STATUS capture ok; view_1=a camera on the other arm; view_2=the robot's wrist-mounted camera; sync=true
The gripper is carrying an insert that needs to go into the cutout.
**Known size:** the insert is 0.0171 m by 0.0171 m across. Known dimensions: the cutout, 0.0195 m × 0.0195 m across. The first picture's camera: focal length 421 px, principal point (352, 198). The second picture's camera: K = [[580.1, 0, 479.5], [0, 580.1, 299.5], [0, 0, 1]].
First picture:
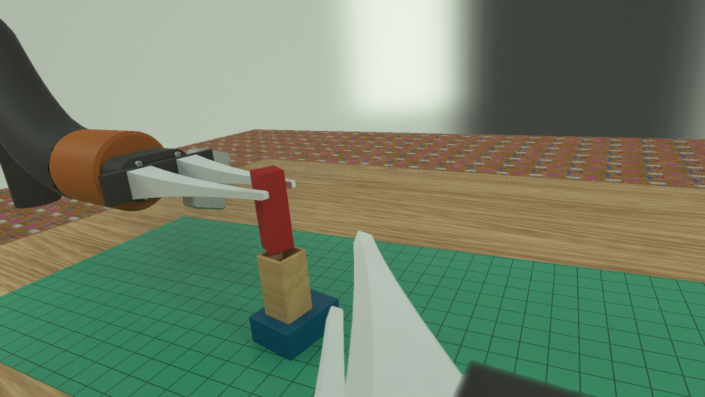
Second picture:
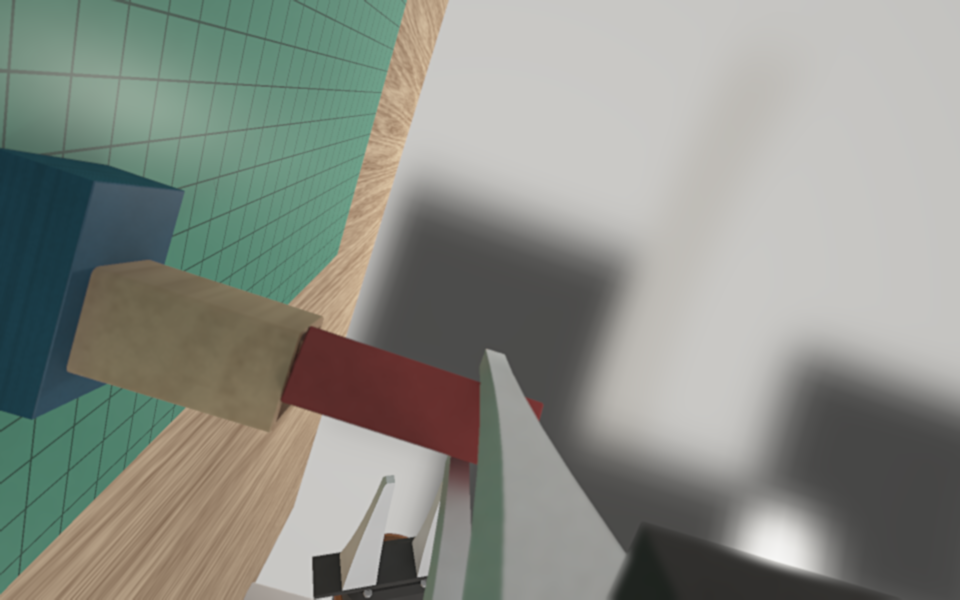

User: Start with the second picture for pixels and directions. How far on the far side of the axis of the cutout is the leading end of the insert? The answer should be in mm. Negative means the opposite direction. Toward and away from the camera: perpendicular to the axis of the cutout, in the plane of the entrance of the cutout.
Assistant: -7.4
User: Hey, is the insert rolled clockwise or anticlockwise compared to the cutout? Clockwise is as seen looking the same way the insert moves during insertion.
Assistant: Clockwise
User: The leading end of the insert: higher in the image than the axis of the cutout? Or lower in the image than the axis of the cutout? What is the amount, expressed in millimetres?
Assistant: 1.1 mm higher
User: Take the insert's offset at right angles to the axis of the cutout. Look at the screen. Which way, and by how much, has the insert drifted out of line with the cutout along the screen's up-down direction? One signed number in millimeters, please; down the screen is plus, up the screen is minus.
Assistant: -1.1 mm
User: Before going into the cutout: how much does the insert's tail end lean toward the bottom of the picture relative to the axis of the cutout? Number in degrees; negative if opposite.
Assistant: 1
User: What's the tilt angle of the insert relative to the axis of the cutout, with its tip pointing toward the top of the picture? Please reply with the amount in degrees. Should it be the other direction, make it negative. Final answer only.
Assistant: 1
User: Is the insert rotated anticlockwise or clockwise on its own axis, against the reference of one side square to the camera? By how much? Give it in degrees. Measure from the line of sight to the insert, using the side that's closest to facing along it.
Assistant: 3 degrees clockwise
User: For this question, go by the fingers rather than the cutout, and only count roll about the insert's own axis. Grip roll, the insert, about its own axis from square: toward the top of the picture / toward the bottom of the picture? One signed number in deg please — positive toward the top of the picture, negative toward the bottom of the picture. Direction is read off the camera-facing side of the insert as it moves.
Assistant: 27
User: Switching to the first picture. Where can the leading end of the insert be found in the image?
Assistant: (277, 247)
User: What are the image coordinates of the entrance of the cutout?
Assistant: (281, 252)
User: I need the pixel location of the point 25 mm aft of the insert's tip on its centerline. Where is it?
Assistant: (272, 213)
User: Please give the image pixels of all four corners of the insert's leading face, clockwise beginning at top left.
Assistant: (262, 246), (284, 240), (293, 247), (271, 254)
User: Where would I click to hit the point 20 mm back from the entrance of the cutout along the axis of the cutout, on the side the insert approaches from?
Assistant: (277, 224)
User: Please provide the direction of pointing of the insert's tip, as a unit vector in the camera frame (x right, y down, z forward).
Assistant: [0.08, 0.95, 0.31]
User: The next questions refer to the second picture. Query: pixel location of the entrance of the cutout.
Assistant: (299, 371)
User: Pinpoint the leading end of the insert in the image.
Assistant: (299, 366)
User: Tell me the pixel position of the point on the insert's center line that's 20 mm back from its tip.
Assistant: (383, 393)
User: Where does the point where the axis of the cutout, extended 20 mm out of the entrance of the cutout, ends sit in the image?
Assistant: (380, 396)
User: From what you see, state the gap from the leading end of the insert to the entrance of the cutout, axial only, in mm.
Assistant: 0.8
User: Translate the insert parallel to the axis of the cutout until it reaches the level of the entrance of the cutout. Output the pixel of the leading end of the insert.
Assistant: (296, 365)
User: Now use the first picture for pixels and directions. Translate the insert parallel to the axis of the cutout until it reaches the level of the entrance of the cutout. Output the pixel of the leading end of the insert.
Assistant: (278, 248)
